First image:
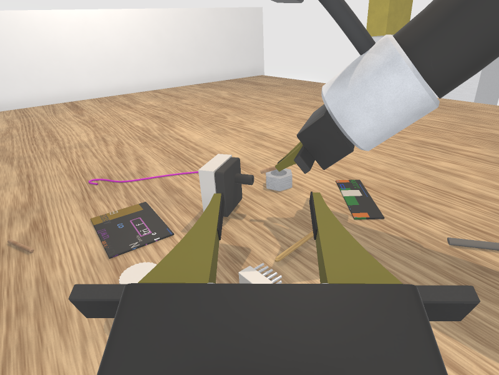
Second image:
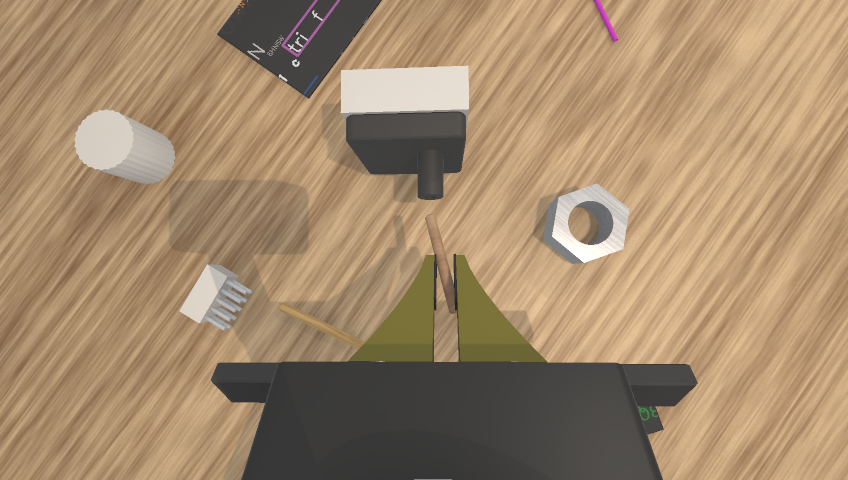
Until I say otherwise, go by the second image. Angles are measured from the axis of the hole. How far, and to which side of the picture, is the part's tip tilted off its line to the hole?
13° to the left
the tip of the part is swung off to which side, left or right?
left
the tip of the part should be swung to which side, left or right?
right
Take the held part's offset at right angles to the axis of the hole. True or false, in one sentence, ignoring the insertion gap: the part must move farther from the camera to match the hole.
True, it must move farther from the camera.
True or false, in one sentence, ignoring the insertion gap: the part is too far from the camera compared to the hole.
False, it is not too far from the camera.
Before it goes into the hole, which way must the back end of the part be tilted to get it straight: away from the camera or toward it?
The back end must be tilted 18° away from the camera.
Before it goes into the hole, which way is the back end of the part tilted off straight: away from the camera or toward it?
The back end is tilted 18° toward the camera.
